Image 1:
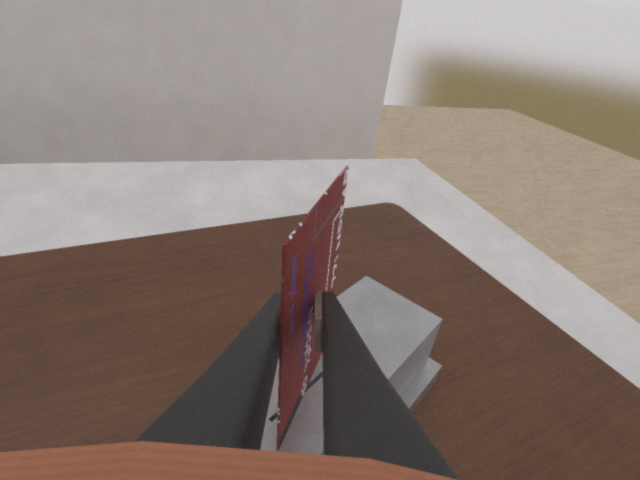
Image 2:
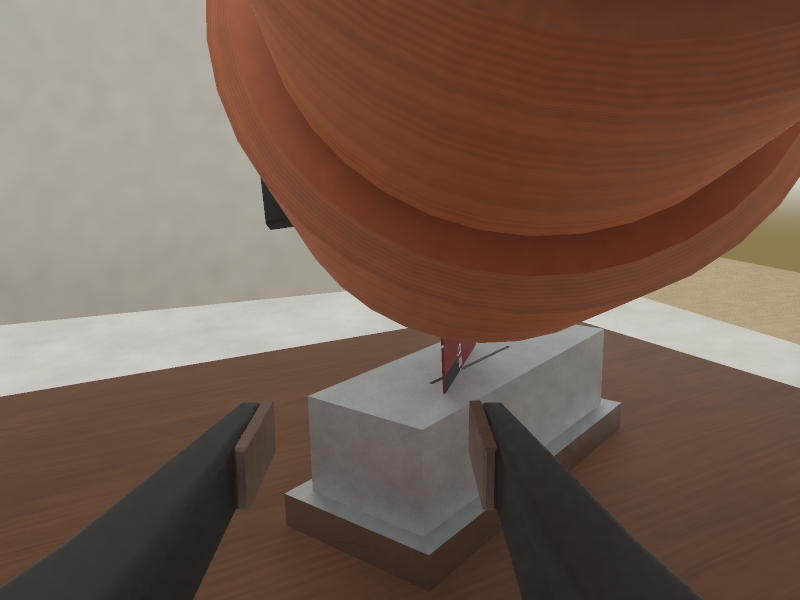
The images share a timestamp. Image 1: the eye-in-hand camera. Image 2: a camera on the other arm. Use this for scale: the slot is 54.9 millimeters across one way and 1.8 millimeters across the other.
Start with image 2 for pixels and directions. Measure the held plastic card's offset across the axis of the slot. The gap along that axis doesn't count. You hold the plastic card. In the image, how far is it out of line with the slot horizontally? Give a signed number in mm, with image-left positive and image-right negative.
+4.4 mm

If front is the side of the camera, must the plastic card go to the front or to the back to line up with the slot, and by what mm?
To the back, 7.1 mm.

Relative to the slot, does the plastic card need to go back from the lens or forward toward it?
Back from the lens, 7.1 mm.

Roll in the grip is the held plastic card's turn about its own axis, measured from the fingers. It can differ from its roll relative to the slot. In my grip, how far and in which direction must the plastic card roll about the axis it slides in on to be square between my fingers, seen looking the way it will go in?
19.2° counterclockwise

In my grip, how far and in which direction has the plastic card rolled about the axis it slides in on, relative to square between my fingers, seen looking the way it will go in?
19.2° clockwise

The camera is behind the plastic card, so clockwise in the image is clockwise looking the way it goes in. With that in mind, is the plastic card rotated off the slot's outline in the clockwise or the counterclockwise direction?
It's rotated off in the counterclockwise direction.

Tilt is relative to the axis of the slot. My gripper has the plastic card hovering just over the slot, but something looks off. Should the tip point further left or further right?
Further left.

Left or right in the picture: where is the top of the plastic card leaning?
Left
